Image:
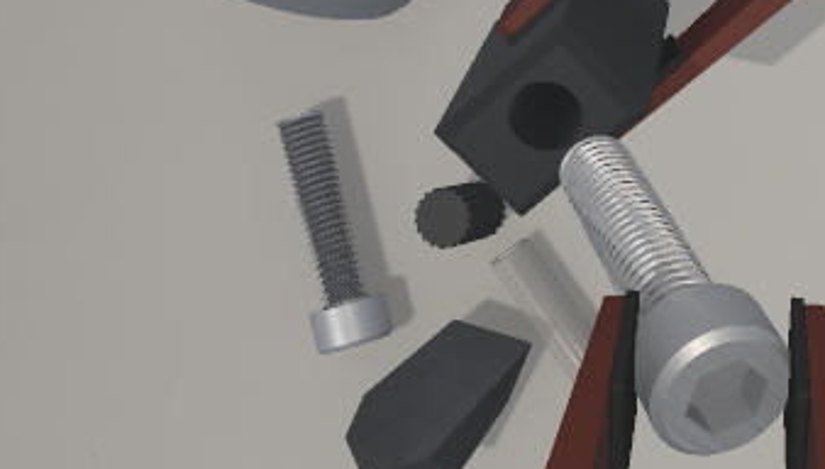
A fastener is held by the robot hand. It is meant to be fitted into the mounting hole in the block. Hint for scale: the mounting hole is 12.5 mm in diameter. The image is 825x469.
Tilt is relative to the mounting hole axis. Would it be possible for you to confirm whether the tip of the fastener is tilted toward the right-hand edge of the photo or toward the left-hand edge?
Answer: It is tilted toward the left-hand edge.
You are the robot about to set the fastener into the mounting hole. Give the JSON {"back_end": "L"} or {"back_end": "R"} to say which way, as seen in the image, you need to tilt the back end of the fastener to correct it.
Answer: {"back_end": "L"}
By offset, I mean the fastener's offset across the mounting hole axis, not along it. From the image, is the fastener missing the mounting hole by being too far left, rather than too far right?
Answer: No
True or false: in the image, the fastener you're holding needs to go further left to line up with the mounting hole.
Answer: True
